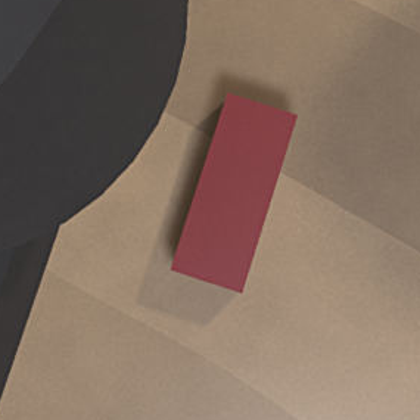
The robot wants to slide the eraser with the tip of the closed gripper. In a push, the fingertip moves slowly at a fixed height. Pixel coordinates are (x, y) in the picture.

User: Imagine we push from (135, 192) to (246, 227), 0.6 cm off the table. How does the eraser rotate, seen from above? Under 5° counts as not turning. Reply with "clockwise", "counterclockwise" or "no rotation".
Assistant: counterclockwise
